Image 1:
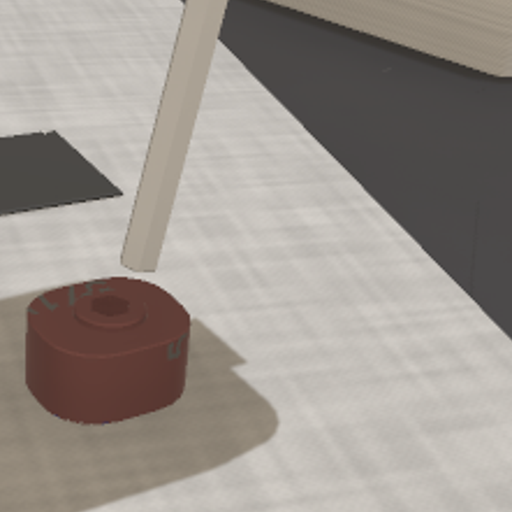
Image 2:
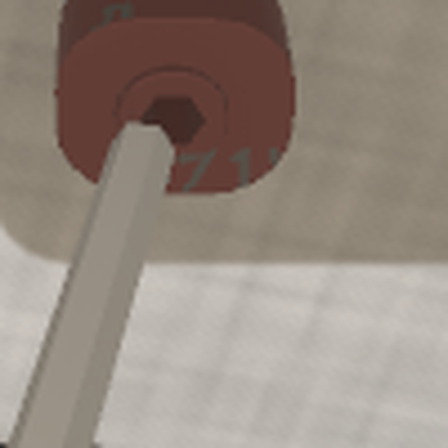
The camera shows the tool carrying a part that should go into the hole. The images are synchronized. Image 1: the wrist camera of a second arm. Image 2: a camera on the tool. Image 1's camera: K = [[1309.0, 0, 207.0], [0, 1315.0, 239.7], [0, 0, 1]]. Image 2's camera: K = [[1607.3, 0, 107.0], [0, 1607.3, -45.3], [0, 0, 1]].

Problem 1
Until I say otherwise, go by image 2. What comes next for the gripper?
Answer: Tilt the part's tail end 11 deg to the right, pivoting on its tip. Move the part 3.4 mm to the right and 2.9 mm further from the camera. Then guide it straight in.
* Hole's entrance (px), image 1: [110, 305]
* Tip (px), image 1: [137, 265]
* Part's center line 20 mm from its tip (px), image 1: [164, 161]
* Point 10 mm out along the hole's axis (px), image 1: [112, 256]
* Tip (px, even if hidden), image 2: [144, 145]
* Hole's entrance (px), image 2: [172, 120]
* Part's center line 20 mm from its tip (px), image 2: [108, 257]
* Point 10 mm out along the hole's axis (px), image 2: [175, 171]
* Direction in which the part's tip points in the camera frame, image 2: [0.20, -0.46, 0.86]
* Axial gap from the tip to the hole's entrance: 8.8 mm
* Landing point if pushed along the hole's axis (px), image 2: [142, 101]
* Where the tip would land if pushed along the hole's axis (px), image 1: [134, 308]
